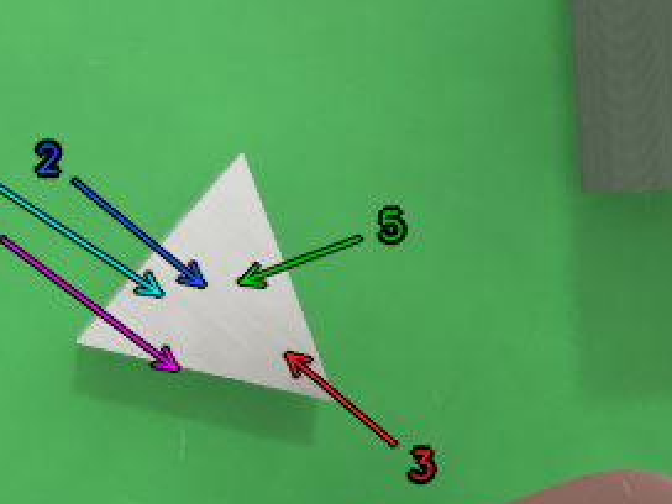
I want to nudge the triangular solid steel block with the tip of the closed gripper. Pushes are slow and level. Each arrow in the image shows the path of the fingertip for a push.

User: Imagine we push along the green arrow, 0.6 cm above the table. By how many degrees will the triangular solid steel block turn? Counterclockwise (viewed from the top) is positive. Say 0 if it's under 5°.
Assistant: 0
